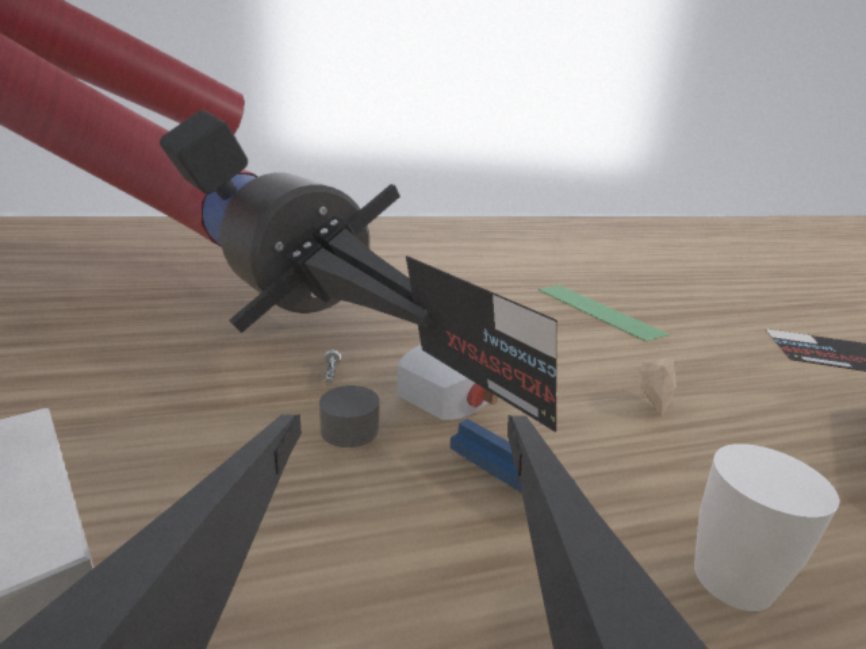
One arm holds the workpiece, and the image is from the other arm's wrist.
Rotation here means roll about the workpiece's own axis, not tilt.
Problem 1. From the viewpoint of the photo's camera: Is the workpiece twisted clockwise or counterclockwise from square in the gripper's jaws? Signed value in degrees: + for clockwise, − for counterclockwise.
18
